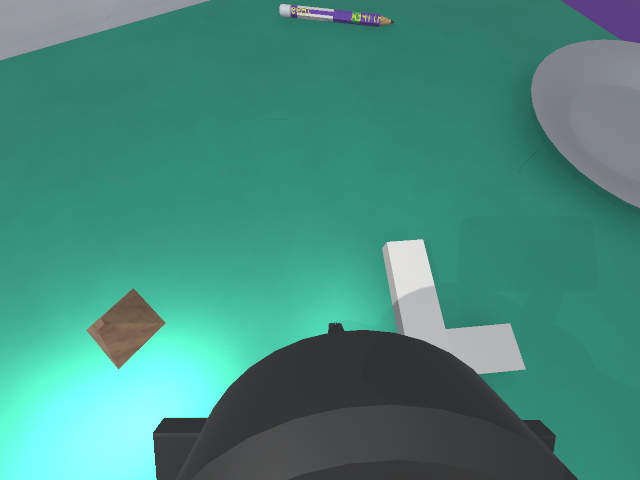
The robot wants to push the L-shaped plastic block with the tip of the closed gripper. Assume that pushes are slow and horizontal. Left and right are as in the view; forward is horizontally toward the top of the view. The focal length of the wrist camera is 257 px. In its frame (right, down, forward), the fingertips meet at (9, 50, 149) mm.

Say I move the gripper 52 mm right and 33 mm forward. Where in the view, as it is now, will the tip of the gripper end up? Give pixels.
(416, 271)

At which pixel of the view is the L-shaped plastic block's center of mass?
(434, 318)

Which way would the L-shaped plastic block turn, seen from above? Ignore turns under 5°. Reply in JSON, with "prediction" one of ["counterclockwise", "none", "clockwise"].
{"prediction": "clockwise"}

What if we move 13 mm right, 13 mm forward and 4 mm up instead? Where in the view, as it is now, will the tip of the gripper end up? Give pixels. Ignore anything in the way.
(356, 301)

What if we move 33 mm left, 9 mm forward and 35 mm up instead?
(269, 300)

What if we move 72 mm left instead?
(210, 326)
